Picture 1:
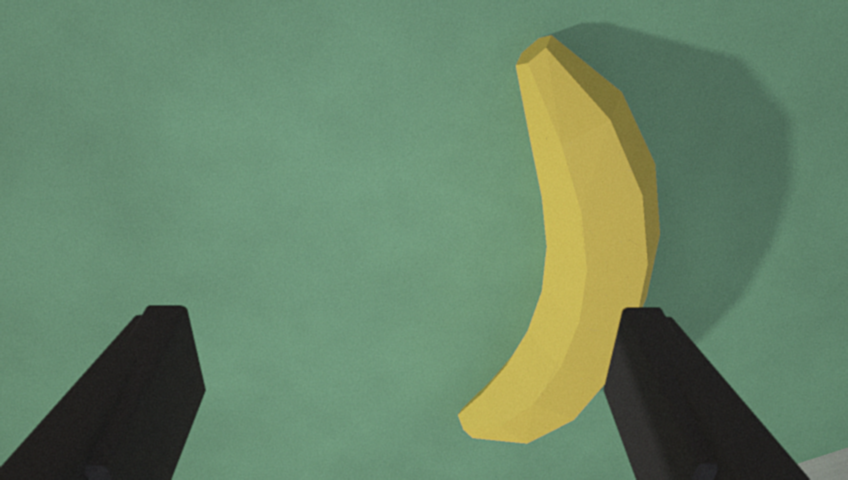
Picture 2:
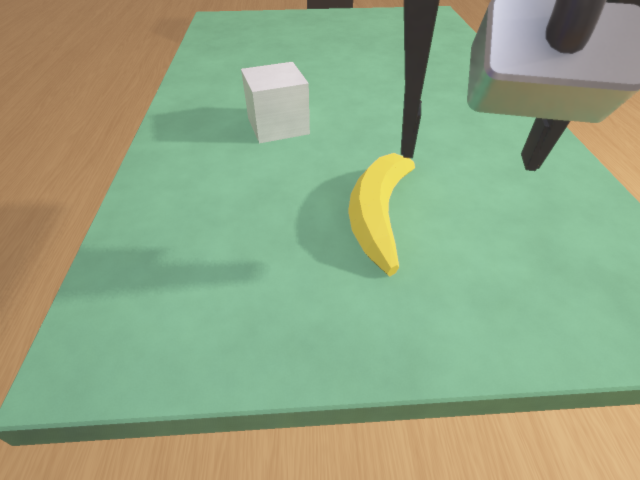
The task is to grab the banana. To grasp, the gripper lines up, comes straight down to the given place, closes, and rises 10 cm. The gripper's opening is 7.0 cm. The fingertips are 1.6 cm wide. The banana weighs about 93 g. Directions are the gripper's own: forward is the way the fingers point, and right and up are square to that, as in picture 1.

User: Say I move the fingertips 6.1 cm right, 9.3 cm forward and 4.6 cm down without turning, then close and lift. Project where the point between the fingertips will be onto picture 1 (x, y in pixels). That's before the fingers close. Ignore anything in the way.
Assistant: (587, 269)

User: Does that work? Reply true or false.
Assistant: true

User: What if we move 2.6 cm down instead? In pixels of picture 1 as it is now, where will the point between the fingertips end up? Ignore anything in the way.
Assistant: (405, 453)

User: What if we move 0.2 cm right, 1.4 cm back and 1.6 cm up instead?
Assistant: (421, 334)

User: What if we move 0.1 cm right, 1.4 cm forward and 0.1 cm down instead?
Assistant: (414, 305)

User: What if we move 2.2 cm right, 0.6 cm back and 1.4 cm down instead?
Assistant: (532, 435)

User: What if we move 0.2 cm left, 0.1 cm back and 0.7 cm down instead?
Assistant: (395, 381)

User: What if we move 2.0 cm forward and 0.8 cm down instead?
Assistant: (406, 314)

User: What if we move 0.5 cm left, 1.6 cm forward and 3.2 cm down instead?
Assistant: (384, 409)
